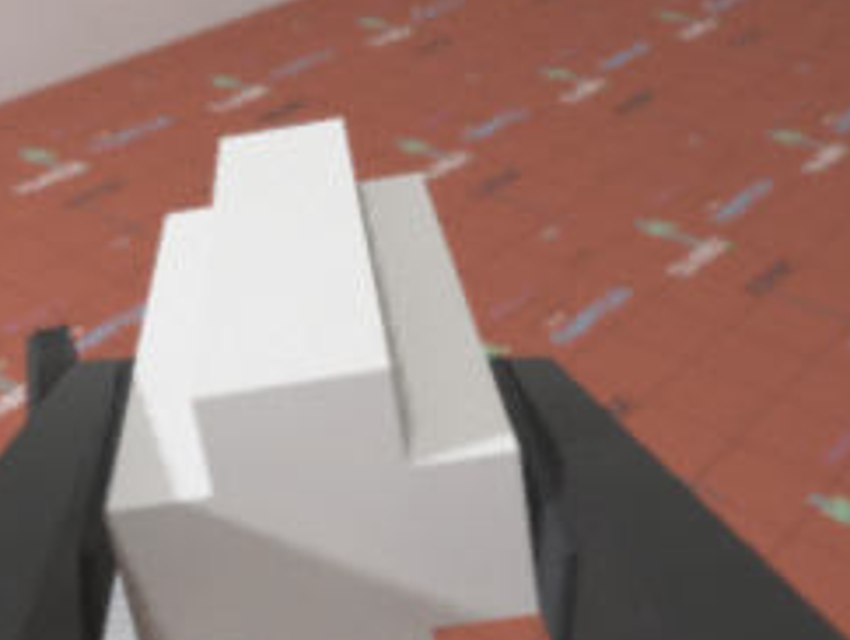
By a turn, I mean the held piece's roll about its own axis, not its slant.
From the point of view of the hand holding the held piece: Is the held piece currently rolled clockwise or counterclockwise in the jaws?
counterclockwise
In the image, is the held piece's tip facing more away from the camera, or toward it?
away
